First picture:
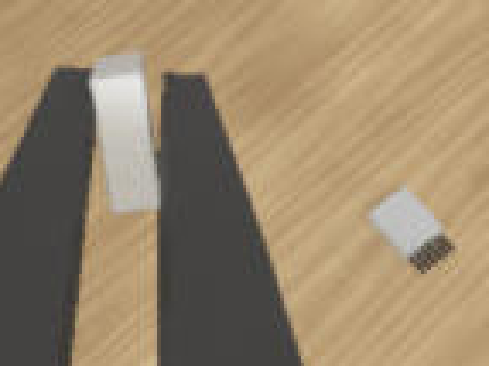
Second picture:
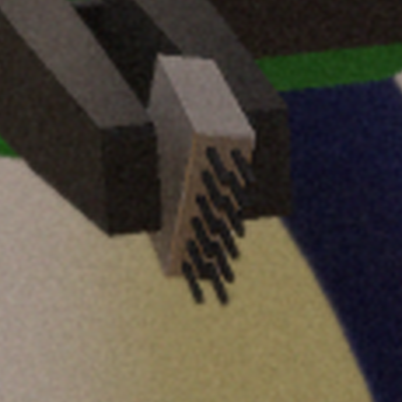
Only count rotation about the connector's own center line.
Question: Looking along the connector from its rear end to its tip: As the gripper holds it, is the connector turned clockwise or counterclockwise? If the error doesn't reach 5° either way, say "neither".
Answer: counterclockwise
